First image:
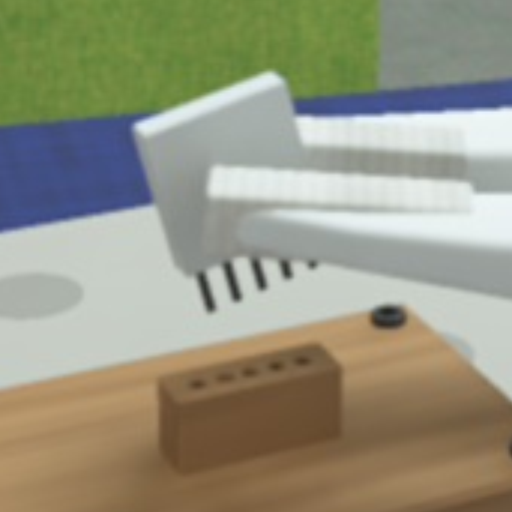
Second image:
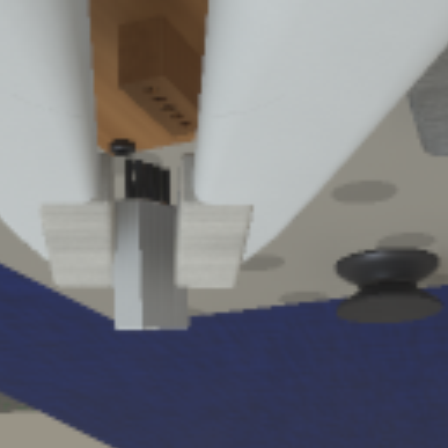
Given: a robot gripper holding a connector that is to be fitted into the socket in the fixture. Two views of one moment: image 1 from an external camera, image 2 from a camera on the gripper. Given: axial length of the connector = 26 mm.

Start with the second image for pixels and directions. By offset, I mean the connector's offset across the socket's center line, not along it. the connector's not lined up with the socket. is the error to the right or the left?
to the left
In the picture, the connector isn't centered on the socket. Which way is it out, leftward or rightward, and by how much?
Leftward, 3 mm
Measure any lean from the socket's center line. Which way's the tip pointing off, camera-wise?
Toward the camera.
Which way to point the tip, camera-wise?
Away from the camera.
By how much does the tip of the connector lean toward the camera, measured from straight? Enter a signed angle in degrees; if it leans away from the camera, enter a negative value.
14°
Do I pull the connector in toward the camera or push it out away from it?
Push it out away from the camera, 2 mm.
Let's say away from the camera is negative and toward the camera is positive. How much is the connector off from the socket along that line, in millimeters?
+2 mm
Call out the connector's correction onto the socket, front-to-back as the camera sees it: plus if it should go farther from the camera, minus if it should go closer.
+2 mm
